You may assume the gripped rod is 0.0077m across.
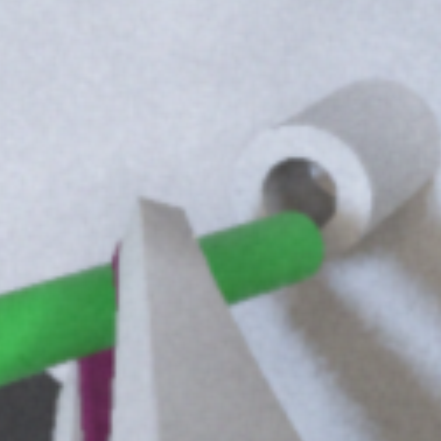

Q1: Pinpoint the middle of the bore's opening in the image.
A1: [299, 195]

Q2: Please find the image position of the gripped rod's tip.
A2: [291, 246]

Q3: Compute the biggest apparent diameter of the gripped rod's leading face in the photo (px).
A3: 72 px

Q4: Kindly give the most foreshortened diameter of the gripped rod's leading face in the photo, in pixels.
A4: 61 px

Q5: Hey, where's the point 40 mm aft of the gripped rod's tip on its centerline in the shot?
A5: [43, 325]

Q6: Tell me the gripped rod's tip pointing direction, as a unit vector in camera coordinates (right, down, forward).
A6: [0.73, -0.19, 0.66]

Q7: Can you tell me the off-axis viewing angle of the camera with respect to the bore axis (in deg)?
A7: 24.5°

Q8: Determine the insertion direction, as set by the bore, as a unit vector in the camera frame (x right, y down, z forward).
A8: [0.56, -0.29, 0.78]

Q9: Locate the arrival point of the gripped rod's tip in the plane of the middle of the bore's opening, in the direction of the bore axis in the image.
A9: [316, 227]

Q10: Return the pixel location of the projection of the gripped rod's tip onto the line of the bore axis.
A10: [274, 213]

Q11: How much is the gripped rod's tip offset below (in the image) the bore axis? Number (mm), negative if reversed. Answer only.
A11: 3.3

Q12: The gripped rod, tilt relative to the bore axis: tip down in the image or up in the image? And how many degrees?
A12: Down, 2.9°

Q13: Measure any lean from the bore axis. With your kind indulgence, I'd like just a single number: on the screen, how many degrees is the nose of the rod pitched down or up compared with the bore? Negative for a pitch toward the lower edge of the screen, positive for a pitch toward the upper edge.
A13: -2.9°

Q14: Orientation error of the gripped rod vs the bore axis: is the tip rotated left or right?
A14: Right

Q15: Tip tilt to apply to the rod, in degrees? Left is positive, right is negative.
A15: +13.0°
